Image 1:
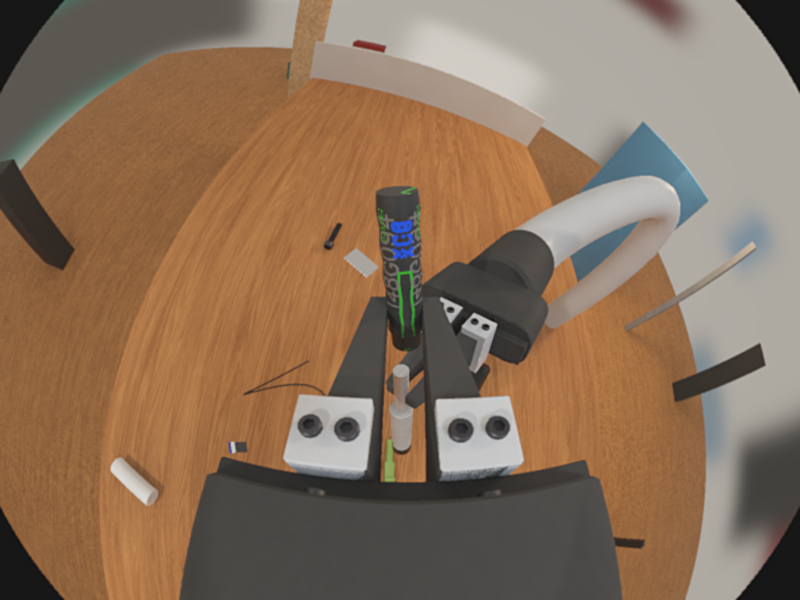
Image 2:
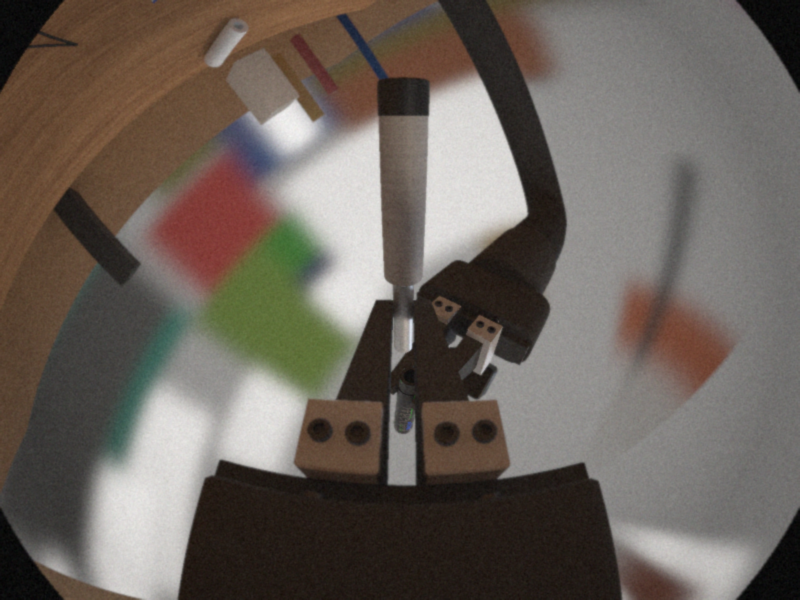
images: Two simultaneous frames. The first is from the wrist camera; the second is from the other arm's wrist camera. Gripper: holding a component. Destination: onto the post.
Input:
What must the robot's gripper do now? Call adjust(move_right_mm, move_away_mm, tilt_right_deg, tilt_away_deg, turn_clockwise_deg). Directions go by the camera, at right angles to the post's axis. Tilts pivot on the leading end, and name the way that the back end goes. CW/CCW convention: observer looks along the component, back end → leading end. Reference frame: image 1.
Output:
adjust(-2.5, 4.2, 3, -2, 0)
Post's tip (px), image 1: x=401, y=370
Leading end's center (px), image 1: x=406, y=341
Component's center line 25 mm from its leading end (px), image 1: x=403, y=291
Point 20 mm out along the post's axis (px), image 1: x=400, y=343
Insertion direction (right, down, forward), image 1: [0.01, 0.78, 0.62]
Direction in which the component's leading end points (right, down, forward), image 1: [0.06, 0.81, 0.59]
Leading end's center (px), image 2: x=411, y=376
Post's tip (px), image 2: x=403, y=346
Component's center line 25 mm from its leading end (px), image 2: x=407, y=400
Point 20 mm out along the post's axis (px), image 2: x=402, y=372
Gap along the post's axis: 25.8 mm
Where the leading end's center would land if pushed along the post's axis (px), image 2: x=413, y=343
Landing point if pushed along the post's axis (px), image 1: x=406, y=377
